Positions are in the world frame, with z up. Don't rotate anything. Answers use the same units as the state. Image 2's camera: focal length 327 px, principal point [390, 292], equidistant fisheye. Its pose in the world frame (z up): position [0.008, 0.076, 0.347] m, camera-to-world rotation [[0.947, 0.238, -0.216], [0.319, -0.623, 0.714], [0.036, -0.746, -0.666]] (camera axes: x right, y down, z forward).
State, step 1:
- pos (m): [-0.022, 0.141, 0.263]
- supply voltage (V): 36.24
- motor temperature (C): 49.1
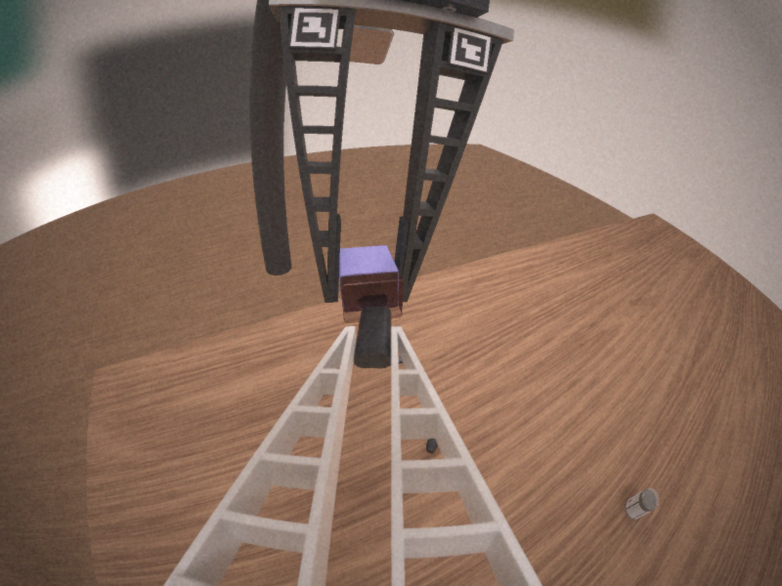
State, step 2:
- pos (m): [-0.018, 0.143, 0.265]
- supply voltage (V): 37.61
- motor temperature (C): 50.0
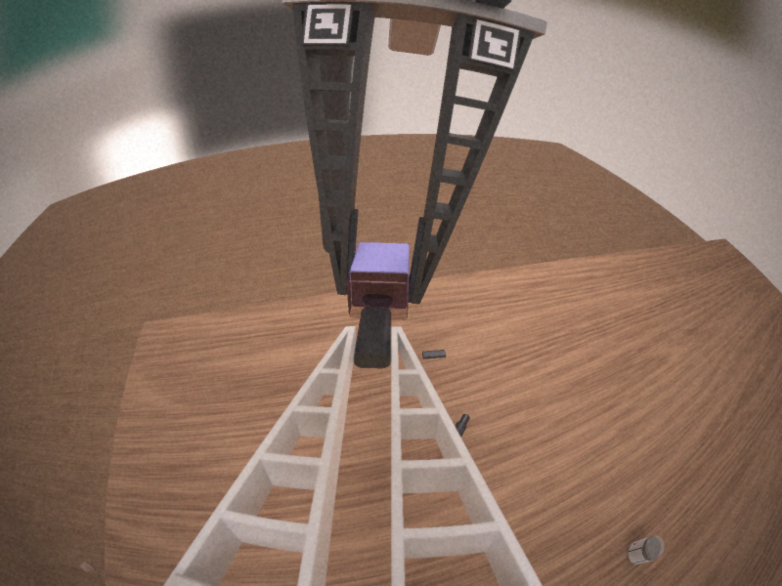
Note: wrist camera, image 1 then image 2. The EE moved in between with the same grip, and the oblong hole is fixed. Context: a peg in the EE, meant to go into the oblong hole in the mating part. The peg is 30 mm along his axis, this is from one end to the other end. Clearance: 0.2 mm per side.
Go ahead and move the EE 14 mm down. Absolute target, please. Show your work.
Now at [-0.018, 0.143, 0.265]
Move by [0.000, 0.000, -0.014]
x: -0.018 + 0.000 = -0.018
y: 0.143 + 0.000 = 0.143
z: 0.265 - 0.014 = 0.251
Answer: [-0.018, 0.143, 0.251]
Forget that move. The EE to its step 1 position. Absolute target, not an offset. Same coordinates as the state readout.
[-0.022, 0.141, 0.263]
